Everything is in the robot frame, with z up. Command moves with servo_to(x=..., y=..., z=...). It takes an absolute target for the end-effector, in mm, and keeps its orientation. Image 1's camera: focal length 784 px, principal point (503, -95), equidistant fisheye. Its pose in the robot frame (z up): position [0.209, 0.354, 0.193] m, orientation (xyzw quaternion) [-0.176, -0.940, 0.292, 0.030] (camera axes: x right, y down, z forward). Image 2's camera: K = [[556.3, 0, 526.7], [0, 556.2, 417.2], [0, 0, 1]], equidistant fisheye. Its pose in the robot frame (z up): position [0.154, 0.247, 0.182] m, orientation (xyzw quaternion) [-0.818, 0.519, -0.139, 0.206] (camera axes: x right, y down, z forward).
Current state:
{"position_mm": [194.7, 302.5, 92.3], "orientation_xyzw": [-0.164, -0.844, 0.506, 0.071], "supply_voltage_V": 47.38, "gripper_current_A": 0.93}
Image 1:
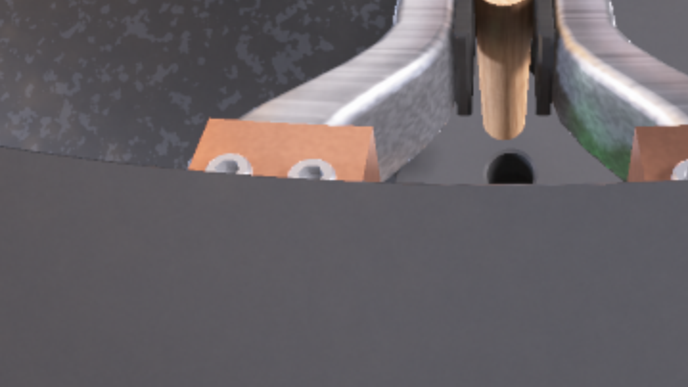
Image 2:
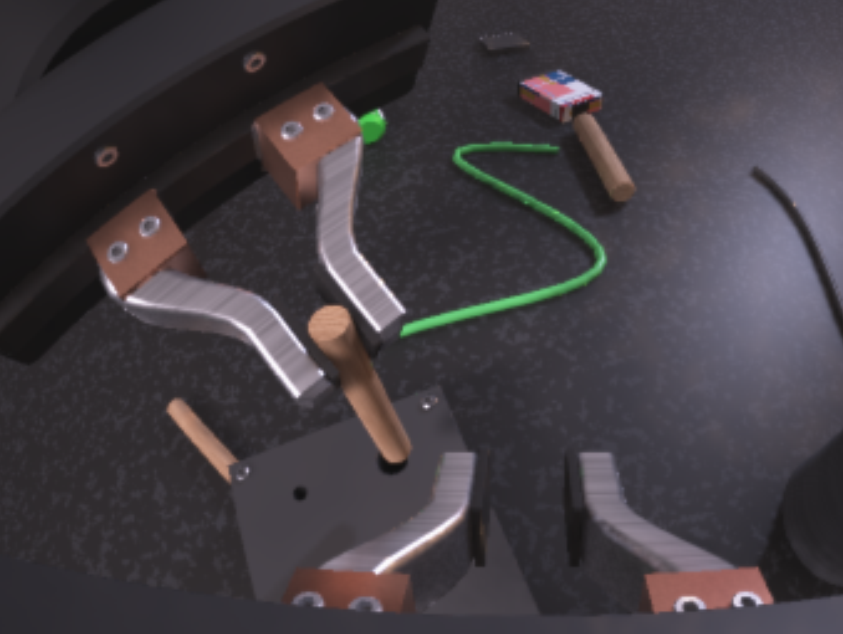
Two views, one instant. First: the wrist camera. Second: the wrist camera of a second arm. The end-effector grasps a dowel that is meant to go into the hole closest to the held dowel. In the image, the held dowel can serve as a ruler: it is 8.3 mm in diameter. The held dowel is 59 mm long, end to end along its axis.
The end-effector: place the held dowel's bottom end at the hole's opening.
servo_to(x=196.5, y=309.1, z=75.9)

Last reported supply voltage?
47.38 V

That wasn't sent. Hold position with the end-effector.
servo_to(x=194.7, y=302.5, z=92.3)
